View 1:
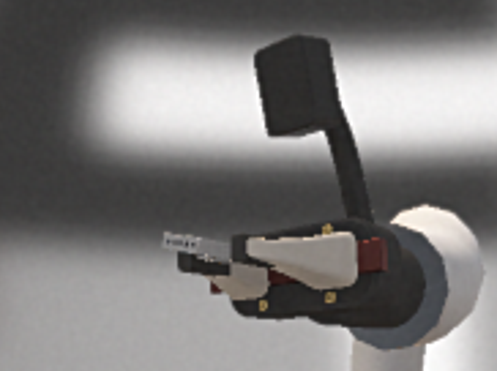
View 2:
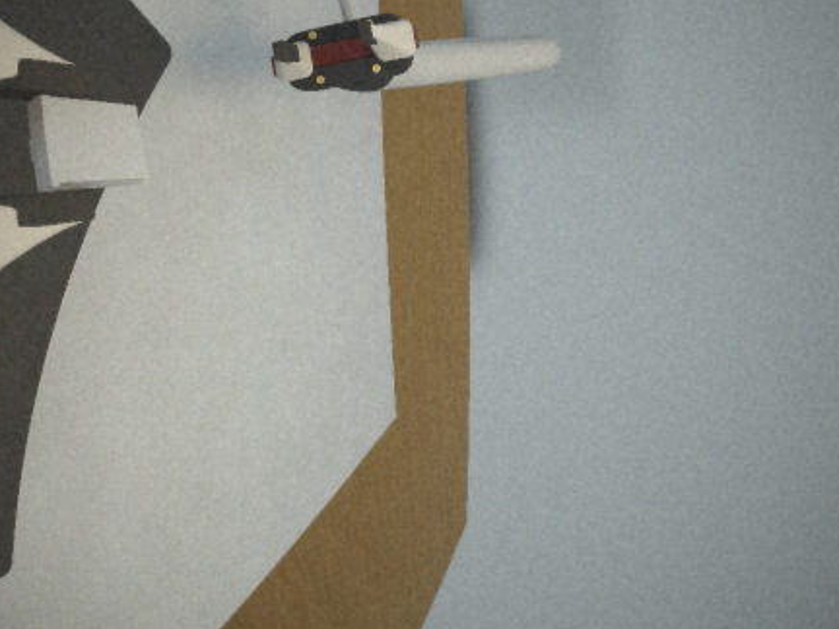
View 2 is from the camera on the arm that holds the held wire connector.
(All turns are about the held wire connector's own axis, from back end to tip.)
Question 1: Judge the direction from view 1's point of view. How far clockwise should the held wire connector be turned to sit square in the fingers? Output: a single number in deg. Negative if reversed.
-14.3

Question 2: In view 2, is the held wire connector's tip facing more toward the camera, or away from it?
Away
